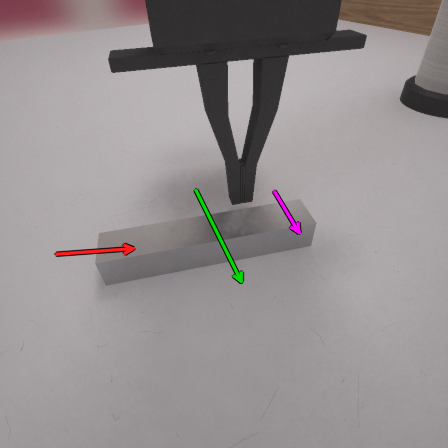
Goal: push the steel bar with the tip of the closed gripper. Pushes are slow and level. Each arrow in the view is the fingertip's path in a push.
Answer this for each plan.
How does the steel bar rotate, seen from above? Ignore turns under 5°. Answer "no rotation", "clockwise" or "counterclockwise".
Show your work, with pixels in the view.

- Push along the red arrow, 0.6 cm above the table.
Center of mass: (208, 239)
Path: (56, 254) to (132, 248)
Looking along the push, its line passes 0.1 cm left of the center of mass.
That leaves almost no lever to turn it.
Answer: no rotation
